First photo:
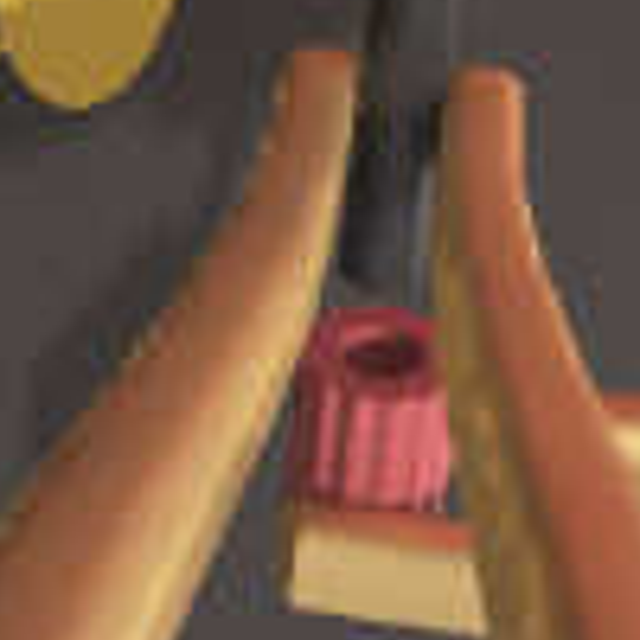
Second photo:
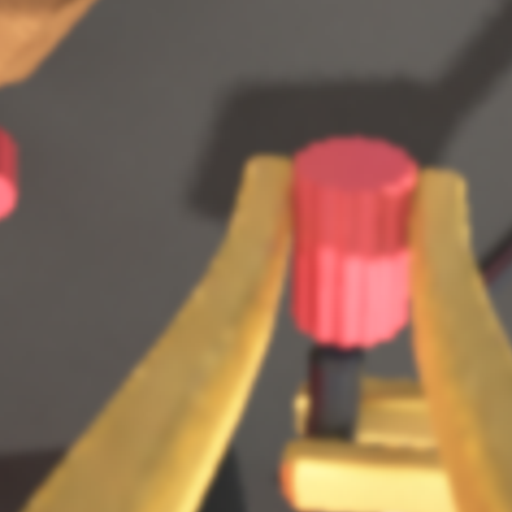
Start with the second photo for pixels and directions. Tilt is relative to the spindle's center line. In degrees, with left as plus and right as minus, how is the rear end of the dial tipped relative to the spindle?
+2.3°
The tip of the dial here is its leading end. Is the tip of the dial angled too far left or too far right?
Too far right
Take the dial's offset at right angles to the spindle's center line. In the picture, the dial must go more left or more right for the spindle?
More left
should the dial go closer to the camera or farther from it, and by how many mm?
farther from the camera, 1.1 mm
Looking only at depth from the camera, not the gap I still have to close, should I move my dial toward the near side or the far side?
Toward the far side.
